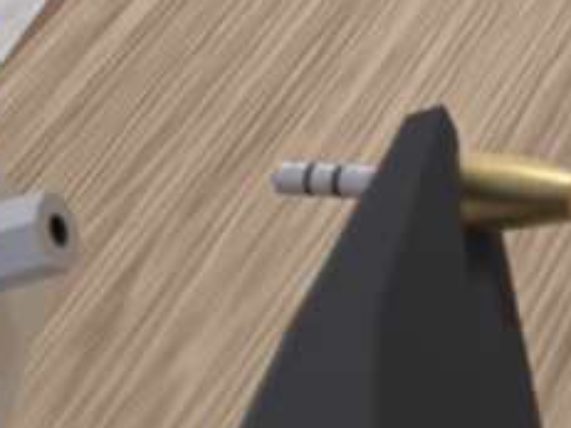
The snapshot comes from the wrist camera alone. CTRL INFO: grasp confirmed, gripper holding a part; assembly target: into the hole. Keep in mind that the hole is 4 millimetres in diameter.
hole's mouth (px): (58, 230)
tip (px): (278, 178)
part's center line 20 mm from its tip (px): (441, 188)
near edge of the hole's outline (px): (49, 233)
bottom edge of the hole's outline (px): (62, 247)
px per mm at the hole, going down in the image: 8.9
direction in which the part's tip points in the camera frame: [-0.90, 0.01, 0.43]
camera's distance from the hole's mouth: 17.4 cm
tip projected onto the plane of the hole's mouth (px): (64, 239)
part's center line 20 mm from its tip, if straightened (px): (447, 129)

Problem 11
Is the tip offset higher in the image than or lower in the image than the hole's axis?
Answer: lower

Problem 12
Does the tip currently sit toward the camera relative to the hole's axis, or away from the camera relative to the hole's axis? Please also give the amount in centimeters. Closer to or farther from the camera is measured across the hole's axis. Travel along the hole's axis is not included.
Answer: away, 0.1 cm

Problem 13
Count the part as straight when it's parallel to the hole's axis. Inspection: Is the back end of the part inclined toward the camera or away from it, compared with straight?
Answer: The back end is inclined 12° toward the camera.

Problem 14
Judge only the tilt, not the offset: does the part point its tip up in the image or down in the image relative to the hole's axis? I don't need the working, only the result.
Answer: up
